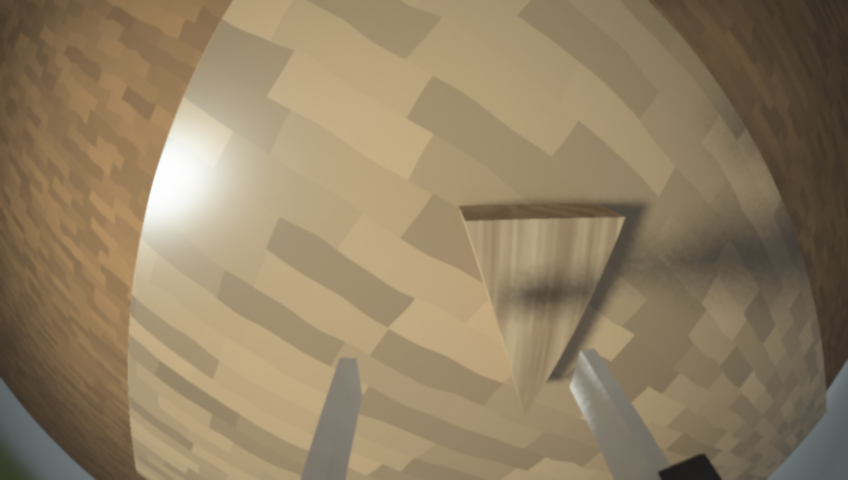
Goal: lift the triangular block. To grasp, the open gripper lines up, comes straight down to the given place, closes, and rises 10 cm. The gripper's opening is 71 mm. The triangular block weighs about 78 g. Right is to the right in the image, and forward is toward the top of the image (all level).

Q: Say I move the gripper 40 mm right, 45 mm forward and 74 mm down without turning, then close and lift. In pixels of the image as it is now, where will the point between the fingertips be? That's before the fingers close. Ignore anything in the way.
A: (537, 193)

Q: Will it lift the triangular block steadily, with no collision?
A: No

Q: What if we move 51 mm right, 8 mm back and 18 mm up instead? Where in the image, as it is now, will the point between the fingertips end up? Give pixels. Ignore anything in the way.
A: (626, 413)

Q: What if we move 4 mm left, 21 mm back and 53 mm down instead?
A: (447, 336)

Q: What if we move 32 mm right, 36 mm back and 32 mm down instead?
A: (525, 385)

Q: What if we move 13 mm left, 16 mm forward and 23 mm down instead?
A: (429, 299)
